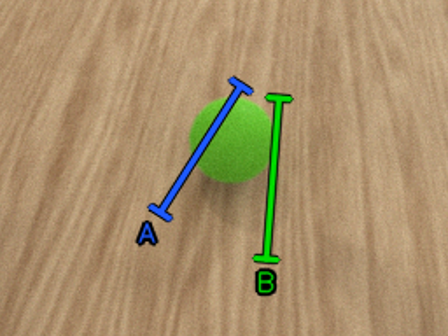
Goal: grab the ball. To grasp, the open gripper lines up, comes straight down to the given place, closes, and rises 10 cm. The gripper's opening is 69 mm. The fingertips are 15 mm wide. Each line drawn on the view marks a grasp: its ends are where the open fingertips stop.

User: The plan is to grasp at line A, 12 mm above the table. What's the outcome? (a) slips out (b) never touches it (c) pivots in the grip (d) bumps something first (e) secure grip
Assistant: e
